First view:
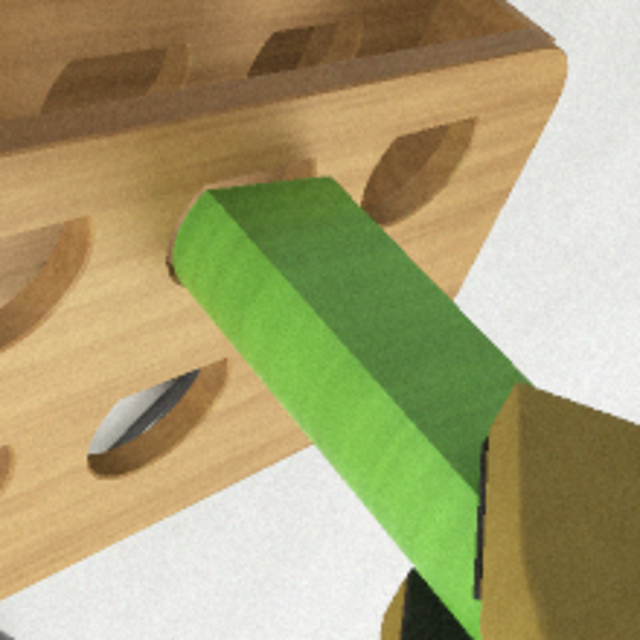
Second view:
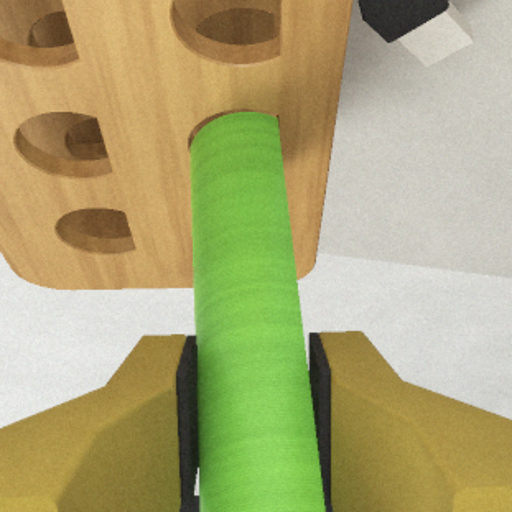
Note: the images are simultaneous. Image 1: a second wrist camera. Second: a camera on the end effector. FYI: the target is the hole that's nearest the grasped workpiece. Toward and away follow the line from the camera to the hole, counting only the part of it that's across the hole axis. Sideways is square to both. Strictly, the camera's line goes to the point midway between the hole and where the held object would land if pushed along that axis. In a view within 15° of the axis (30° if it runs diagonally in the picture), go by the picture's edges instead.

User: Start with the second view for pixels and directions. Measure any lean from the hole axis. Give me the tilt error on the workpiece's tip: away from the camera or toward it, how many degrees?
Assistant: Away from the camera, 9.3°

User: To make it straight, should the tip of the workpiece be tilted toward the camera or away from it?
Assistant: The tip should be tilted 9.3° toward the camera.

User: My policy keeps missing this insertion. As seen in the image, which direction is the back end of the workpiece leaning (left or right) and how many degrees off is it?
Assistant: Right, 2.9 degrees

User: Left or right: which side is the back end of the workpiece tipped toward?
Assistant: Right
